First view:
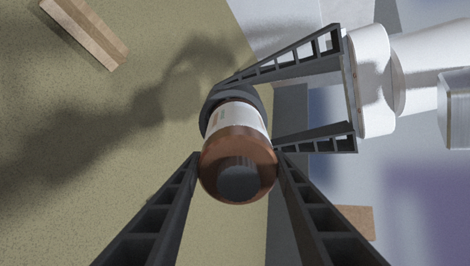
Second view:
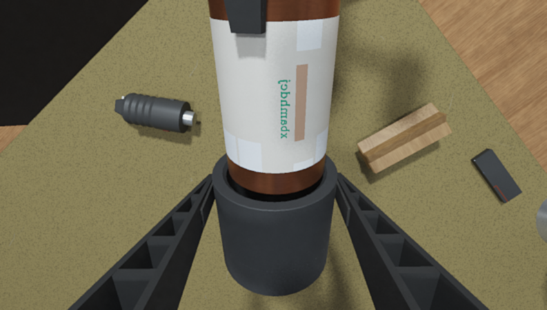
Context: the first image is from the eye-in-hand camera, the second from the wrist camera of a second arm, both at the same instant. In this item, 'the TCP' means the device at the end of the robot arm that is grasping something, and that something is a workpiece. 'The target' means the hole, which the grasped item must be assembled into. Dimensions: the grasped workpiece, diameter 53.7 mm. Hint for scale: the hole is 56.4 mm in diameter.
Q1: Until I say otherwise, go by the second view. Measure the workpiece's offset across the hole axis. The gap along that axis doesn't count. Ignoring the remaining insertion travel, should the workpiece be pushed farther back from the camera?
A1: Yes.
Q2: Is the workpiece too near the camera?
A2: Yes
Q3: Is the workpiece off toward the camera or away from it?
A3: toward
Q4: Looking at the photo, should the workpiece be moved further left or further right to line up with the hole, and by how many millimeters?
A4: Further left, 1 mm
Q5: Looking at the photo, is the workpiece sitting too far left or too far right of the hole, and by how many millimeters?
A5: Too far right, 1 mm
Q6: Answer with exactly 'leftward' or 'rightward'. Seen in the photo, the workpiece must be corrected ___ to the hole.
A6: leftward
